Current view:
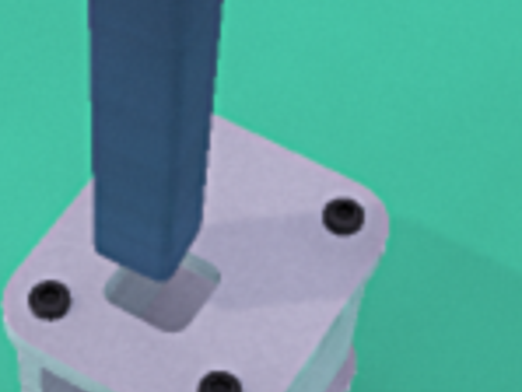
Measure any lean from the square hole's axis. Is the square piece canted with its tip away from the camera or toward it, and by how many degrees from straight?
Tip away from the camera, 6°
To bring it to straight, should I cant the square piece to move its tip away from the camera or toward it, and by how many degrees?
Tip toward the camera, 6°
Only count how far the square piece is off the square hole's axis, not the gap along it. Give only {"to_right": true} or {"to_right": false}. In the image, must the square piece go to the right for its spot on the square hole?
{"to_right": true}
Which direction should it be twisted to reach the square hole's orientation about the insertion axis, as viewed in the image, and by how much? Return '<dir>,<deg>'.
clockwise,5
